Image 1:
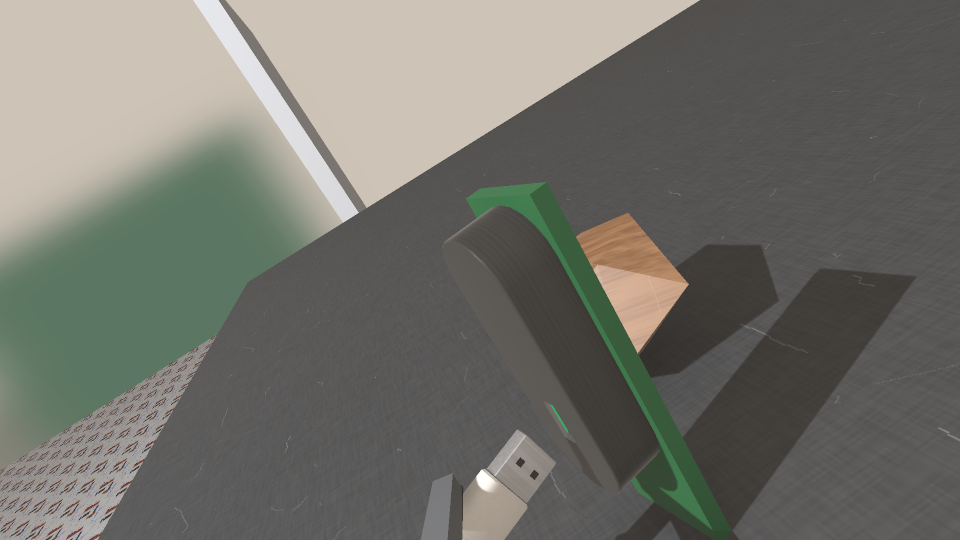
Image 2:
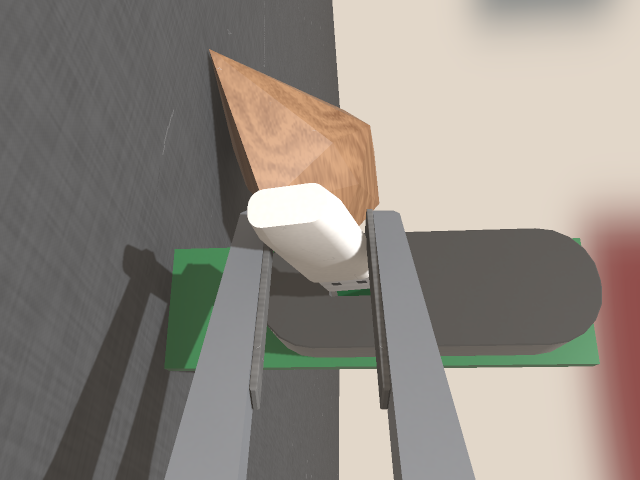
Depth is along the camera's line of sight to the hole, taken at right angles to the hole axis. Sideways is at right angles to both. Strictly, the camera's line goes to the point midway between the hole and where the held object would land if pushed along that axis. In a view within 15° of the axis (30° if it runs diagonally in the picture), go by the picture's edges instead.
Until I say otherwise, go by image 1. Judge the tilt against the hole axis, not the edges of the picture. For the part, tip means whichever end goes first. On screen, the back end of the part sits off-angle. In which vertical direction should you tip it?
Up

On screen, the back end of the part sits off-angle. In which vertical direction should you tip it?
Up

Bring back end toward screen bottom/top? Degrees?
Toward screen top, 10°

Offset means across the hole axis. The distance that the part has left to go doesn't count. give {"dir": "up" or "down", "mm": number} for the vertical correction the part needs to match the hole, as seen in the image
{"dir": "up", "mm": 0.6}

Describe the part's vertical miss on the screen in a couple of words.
Too far down

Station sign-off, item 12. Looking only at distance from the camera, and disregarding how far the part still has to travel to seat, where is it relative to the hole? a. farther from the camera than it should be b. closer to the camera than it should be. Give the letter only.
b

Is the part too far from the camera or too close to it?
Too close to the camera, by 0.9 mm.

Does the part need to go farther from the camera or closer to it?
Farther from the camera, by 0.9 mm.

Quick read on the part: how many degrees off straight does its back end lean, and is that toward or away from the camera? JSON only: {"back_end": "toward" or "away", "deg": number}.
{"back_end": "away", "deg": 7}

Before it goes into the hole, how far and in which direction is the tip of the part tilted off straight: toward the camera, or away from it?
7° toward the camera
